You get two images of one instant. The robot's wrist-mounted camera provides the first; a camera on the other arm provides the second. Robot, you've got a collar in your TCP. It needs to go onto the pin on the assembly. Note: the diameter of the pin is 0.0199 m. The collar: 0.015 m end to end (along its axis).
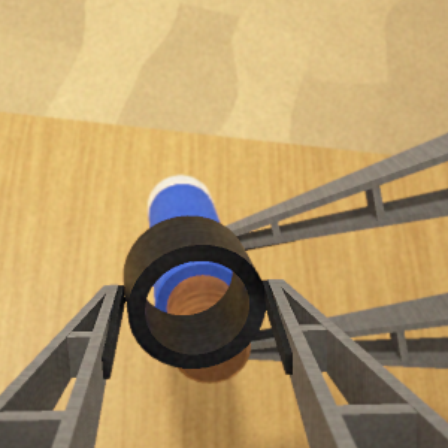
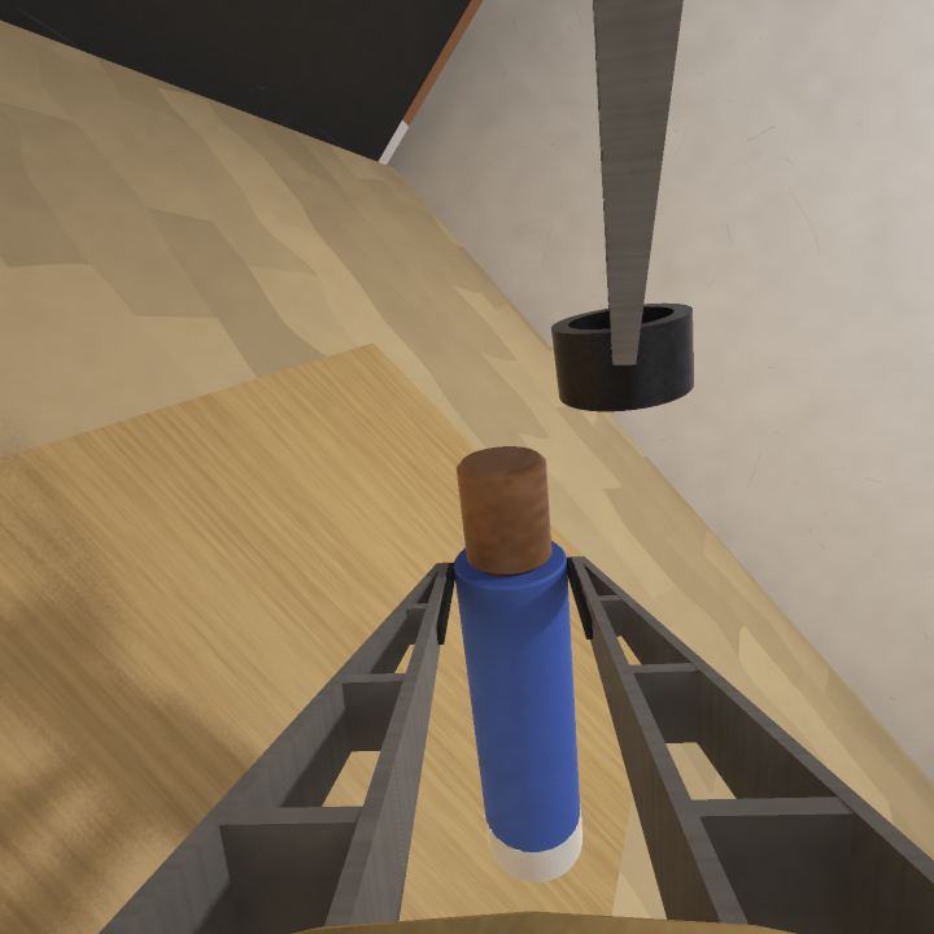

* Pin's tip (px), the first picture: [211, 351]
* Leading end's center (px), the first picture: [185, 273]
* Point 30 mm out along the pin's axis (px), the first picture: [228, 429]
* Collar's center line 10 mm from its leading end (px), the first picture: [193, 295]
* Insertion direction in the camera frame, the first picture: [0.00, -0.27, 0.96]
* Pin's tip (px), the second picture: [500, 458]
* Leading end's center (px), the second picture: [624, 390]
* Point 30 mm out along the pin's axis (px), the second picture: [487, 319]
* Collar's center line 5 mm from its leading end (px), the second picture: [623, 367]
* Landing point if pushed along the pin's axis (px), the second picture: [625, 445]
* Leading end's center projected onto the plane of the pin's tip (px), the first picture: [181, 252]
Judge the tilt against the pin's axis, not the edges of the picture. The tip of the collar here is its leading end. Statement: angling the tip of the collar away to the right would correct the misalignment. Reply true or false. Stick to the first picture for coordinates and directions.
true
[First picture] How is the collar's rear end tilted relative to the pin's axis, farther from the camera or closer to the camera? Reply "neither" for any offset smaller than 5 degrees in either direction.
neither
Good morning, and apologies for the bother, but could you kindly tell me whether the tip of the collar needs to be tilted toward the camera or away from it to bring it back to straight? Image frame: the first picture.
Away
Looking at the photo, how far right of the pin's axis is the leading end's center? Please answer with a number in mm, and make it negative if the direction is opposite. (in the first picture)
-2.2
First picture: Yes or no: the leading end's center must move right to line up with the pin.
Yes
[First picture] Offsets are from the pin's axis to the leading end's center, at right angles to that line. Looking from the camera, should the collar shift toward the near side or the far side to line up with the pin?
Far side
